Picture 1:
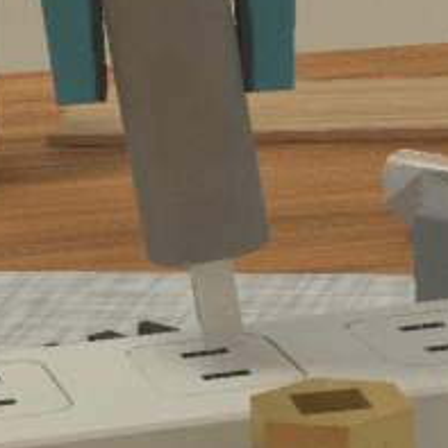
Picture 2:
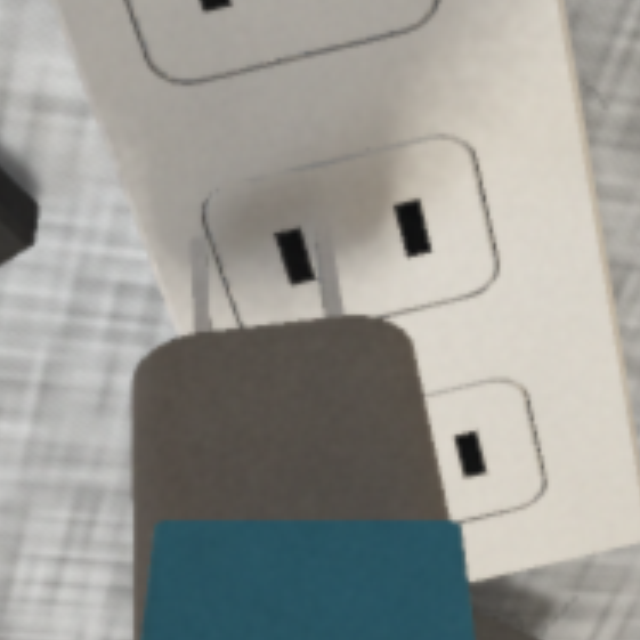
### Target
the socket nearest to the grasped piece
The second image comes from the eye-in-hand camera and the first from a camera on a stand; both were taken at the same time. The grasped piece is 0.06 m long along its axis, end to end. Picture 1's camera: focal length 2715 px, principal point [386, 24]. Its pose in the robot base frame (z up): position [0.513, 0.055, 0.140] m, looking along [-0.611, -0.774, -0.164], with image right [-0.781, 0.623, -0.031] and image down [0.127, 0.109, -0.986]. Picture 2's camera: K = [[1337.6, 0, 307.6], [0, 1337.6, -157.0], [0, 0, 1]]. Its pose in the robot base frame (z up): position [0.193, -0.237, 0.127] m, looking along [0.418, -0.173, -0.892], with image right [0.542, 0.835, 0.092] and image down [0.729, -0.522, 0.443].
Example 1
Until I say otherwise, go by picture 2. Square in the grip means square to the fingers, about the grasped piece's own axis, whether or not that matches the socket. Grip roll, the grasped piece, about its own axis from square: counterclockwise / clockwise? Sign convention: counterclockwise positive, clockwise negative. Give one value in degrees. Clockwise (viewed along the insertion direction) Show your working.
Across its tip, its midline runs from [191, 256] to [329, 241]
Square in the fingers, that would run from [191, 254] to [329, 243]
So it's rolled about 2° counterclockwise
=> +2

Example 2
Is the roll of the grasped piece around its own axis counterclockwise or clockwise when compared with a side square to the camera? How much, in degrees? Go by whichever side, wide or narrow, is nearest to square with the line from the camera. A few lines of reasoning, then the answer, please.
Across its tip, its midline runs from [191, 256] to [329, 241]
Square to the camera, that would run from [191, 257] to [329, 240]
So it's rolled about 1° clockwise
=> Clockwise, 1°

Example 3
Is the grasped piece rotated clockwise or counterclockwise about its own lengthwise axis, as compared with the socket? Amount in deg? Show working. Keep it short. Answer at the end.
Across its tip, its midline runs from [191, 256] to [329, 241]
Matched to the socket, that would run from [193, 265] to [328, 233]
So it's rolled about 10° clockwise
=> Clockwise, 10°

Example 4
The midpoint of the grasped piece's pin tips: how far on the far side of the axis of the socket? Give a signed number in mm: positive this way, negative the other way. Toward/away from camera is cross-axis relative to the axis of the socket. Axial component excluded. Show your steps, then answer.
Picture 2: tip at [260, 249], socket at [354, 242]
Picture 1: tip at [222, 335], socket at [215, 363]
Let g be the gap along the axis, d the offset away from picture 2's camera, and s the offset to the right in picture 2
s ≈ -9.7 mm
In picture 2 it looks -1.0 mm out along the axis: 0.69 g + 0.72 d + 0.03 s = -1.0
In picture 1 it looks 4.4 mm out along the axis: 0.96 g - 0.03 d - 0.28 s = 4.4
Solving: g = 1.7 mm, d = -2.6 mm
=> -2.6

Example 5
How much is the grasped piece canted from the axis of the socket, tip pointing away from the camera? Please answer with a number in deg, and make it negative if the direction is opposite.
-7

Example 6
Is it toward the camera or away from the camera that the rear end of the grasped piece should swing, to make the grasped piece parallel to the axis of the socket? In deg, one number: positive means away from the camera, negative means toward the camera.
-7

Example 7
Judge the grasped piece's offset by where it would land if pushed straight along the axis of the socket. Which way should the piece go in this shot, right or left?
It should go right.

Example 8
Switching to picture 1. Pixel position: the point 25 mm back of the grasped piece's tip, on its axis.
[196, 184]

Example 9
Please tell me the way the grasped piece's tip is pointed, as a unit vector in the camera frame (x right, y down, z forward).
[0.15, 0.97, 0.20]

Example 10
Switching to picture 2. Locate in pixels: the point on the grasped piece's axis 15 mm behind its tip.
[274, 377]

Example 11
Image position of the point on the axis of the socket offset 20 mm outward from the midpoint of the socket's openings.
[381, 398]

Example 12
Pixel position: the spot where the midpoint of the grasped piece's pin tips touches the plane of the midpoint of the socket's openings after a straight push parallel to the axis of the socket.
[260, 237]

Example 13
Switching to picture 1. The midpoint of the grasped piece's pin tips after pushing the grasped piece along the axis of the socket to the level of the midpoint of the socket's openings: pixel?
[222, 345]
